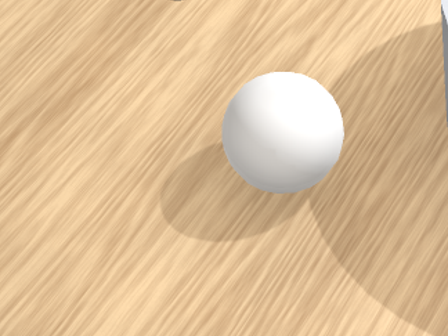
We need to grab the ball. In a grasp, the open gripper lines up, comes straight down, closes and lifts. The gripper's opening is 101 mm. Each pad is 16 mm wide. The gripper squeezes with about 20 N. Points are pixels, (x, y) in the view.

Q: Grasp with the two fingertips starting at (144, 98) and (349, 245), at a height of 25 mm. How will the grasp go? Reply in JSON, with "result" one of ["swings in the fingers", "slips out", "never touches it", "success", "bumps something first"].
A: {"result": "slips out"}
